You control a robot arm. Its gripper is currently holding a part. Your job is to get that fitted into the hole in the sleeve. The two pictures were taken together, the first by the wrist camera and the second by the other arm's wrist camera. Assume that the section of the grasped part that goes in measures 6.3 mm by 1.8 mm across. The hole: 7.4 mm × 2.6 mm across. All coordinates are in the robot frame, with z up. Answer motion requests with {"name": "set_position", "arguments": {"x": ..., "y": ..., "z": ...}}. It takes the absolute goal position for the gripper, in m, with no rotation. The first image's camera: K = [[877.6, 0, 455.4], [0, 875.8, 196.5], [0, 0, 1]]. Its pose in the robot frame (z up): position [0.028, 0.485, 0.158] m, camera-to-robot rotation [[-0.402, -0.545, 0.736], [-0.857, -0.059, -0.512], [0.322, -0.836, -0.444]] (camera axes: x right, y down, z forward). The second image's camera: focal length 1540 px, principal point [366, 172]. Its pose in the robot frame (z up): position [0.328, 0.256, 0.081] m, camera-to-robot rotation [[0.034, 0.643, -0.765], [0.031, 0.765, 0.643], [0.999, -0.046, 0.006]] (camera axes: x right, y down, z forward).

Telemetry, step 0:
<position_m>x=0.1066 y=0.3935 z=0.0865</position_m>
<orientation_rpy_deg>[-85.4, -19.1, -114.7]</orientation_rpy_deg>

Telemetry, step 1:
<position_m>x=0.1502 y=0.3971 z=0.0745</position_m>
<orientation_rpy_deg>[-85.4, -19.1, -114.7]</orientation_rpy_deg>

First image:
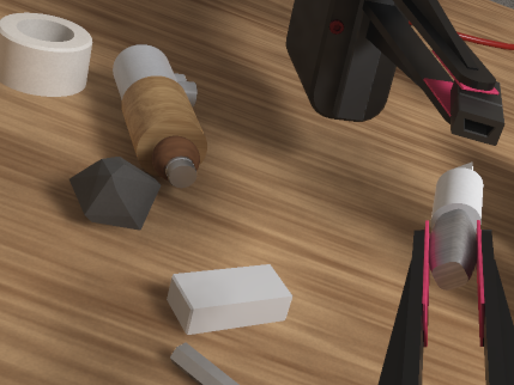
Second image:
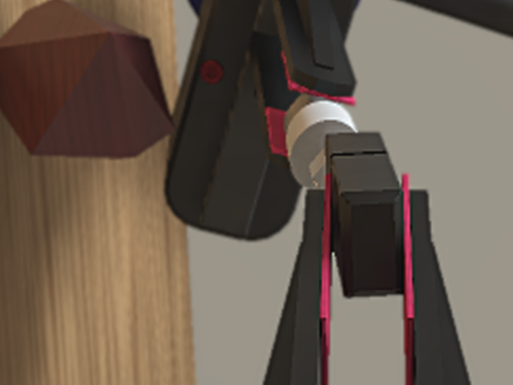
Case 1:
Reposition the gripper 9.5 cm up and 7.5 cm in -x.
{"name": "set_position", "arguments": {"x": 0.0752, "y": 0.3971, "z": 0.1695}}
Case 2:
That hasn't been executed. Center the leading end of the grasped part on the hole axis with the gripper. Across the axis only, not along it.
{"name": "set_position", "arguments": {"x": 0.1486, "y": 0.3937, "z": 0.0764}}
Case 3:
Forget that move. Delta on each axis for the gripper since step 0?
x=0.0436 y=0.0036 z=-0.0120
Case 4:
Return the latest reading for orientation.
[-85.4, -19.1, -114.7]
